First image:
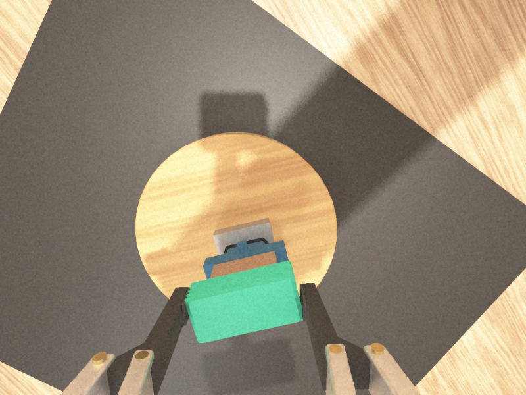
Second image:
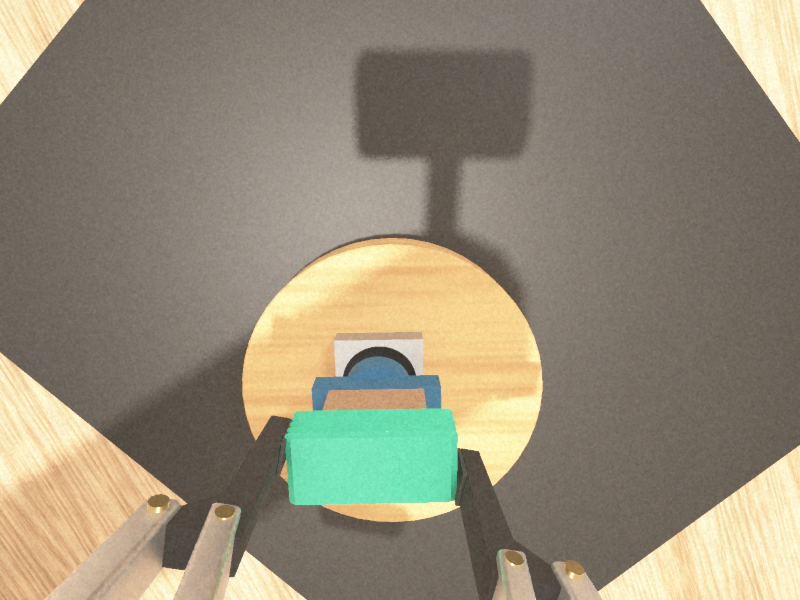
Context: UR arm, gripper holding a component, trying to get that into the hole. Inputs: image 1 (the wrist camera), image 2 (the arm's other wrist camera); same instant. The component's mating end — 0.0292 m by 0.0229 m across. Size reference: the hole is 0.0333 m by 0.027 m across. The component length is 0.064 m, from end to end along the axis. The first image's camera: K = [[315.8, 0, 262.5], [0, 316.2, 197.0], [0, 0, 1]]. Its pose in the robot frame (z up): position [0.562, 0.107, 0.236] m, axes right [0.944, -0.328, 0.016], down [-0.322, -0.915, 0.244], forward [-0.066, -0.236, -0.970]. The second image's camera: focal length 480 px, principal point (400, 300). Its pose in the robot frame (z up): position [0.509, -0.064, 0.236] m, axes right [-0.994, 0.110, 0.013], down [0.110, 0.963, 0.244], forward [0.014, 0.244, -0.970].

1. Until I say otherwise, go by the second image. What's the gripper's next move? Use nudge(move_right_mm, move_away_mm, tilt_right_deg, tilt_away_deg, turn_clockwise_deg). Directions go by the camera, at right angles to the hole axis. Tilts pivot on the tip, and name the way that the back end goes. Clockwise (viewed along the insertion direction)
nudge(0.3, -1.1, 0, 0, 0)
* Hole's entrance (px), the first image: (248, 255)
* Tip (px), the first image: (248, 255)
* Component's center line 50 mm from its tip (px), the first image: (245, 295)
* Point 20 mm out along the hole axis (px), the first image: (247, 268)
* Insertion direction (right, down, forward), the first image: [-0.02, -0.24, 0.97]
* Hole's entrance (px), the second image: (379, 381)
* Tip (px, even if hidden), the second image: (378, 386)
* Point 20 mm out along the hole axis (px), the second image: (378, 401)
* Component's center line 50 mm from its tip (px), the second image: (373, 446)
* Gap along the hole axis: 2.7 mm
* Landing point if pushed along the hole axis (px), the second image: (378, 383)
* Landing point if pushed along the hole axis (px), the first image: (248, 253)
